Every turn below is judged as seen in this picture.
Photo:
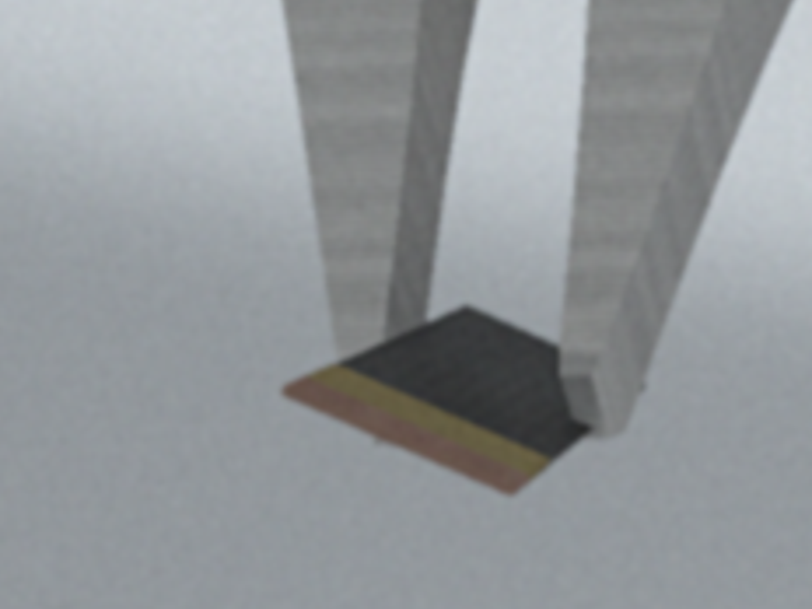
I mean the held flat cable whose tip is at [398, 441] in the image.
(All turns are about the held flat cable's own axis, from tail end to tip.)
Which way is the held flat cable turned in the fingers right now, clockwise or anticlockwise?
clockwise
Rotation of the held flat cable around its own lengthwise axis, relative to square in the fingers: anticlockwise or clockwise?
clockwise
